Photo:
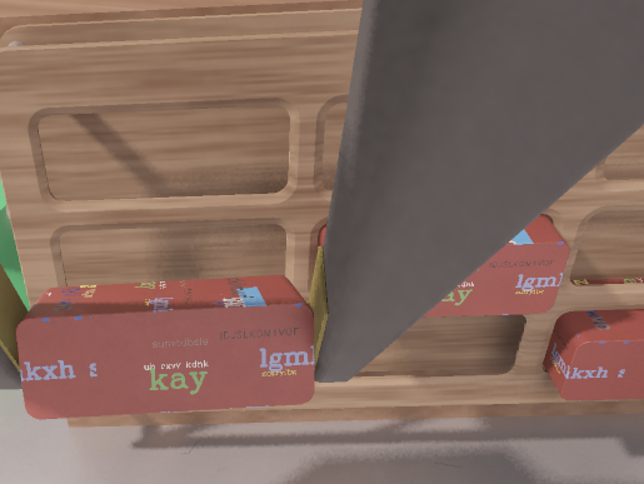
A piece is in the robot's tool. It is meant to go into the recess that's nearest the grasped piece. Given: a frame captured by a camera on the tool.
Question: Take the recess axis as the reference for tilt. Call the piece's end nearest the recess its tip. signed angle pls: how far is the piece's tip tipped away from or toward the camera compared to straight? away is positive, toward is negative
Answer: +22°

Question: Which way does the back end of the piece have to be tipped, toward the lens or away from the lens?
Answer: Away from the lens

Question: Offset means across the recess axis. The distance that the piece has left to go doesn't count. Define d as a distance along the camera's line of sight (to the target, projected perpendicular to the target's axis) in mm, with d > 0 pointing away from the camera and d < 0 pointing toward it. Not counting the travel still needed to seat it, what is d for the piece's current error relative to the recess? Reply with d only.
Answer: -1.2

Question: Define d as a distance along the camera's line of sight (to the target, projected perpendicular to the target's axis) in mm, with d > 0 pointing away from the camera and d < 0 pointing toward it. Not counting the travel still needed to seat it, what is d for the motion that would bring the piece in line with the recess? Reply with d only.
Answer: 1.2

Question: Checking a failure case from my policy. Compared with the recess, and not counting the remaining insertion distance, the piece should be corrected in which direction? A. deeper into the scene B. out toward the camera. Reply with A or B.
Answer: A
